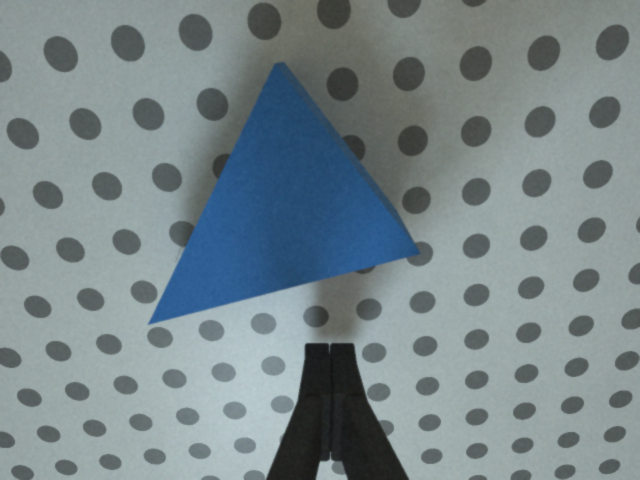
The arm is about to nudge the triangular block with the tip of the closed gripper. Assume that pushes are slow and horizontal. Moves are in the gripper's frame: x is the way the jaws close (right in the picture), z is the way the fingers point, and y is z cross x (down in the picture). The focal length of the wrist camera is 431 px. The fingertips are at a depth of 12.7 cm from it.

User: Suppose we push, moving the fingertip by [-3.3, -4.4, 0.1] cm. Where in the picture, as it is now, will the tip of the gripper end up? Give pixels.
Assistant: [203, 238]

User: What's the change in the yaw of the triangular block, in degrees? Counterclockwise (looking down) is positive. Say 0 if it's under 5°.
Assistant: -44
